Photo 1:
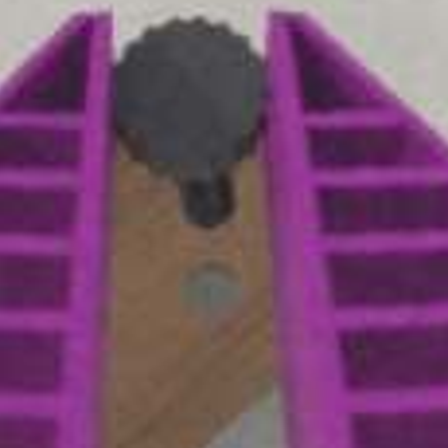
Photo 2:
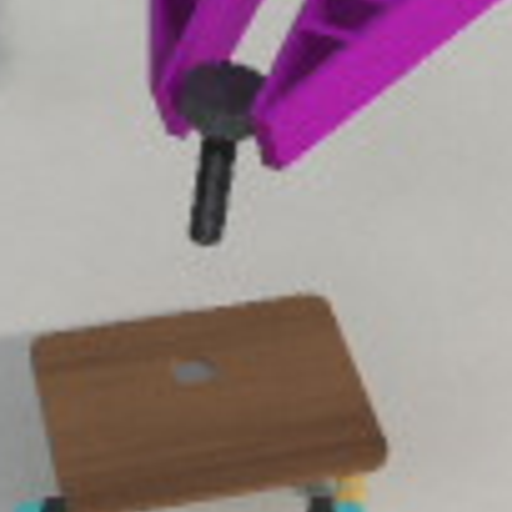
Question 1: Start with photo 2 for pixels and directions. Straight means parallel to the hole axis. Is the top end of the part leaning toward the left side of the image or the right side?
Right side
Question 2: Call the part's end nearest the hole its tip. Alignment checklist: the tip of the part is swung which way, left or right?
left
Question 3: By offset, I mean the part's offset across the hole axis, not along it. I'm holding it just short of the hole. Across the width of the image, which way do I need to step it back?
To the left.
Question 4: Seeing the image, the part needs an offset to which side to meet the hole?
The left
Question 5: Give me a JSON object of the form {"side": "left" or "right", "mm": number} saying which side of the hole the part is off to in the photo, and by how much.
{"side": "right", "mm": 2}
